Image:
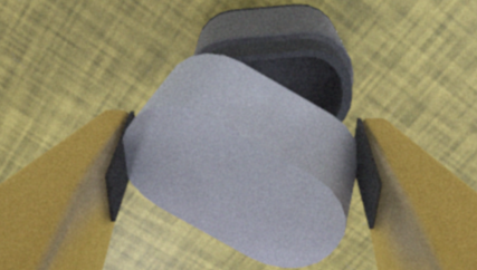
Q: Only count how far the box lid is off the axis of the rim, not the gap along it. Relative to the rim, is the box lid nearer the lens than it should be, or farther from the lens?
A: Nearer
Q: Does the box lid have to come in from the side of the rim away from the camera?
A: No
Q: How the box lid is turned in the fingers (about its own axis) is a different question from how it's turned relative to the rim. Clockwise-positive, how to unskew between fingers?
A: -24°
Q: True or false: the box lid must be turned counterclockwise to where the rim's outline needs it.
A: True
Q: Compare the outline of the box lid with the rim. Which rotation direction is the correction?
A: Counterclockwise
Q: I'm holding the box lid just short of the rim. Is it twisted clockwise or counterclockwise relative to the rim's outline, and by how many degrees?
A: Clockwise, 32 degrees.
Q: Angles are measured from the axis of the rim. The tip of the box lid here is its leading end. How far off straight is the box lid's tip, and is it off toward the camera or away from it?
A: 10°, toward the camera
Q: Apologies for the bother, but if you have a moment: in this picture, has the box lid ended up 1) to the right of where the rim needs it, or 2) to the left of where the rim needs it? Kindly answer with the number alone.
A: 2
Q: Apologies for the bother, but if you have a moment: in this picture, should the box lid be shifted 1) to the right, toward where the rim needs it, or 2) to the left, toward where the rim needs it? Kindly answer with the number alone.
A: 1
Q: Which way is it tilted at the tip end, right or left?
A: right
